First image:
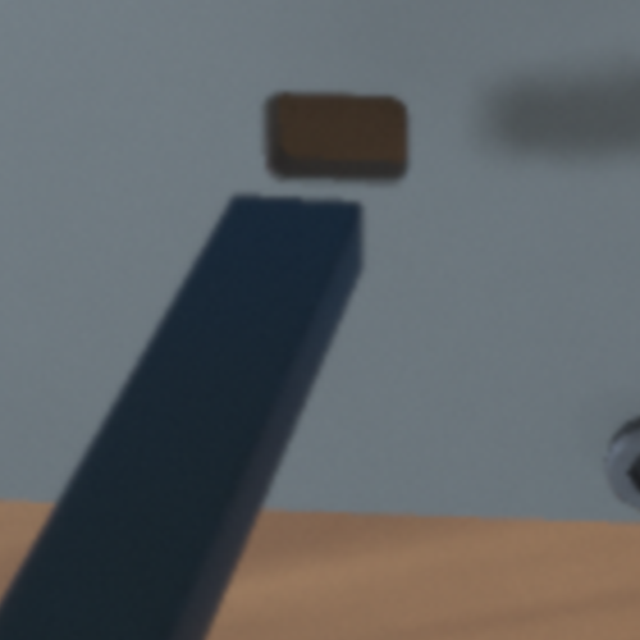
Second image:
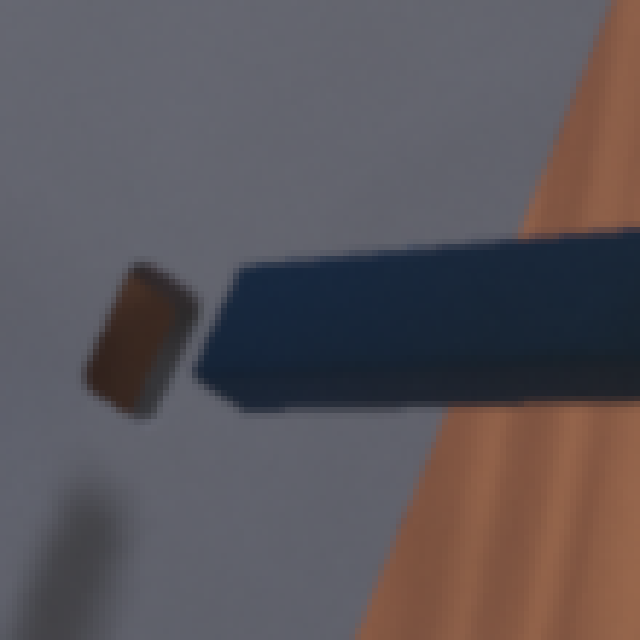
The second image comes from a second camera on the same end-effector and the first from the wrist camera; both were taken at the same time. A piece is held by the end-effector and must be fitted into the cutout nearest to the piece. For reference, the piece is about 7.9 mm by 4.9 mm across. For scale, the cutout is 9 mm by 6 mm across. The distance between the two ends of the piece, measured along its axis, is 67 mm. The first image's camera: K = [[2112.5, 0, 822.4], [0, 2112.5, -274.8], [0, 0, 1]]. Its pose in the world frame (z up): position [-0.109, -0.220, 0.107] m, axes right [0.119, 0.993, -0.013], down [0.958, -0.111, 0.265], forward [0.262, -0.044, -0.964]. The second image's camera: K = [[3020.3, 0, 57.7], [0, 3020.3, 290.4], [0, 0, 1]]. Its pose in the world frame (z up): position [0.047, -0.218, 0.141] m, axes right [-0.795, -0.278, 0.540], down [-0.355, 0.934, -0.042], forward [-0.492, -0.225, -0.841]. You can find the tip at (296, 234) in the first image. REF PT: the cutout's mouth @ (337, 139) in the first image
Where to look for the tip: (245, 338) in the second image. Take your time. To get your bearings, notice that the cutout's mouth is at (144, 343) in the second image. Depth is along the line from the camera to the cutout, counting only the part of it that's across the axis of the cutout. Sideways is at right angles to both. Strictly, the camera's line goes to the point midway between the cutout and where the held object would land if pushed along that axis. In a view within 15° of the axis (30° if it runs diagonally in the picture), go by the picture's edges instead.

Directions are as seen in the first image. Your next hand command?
It's lined up and straight, so slide it straight in.

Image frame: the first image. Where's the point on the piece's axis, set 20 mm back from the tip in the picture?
(194, 440)

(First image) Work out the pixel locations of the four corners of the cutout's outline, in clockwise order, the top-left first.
(265, 93), (407, 98), (409, 184), (269, 179)

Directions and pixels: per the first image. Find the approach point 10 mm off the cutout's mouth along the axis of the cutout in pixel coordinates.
(298, 215)

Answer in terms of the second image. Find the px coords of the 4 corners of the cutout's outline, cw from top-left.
(137, 257), (206, 304), (151, 430), (80, 384)

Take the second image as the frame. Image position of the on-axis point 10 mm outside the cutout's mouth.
(238, 339)

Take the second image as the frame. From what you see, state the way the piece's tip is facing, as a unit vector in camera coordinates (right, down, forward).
[-0.53, 0.05, 0.85]

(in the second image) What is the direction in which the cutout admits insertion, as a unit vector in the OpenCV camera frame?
[-0.54, 0.04, 0.84]

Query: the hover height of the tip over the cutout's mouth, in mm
11.4 mm

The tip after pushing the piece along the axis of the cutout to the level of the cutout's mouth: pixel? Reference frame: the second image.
(137, 343)

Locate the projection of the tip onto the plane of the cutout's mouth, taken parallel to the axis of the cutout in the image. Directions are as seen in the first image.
(341, 145)
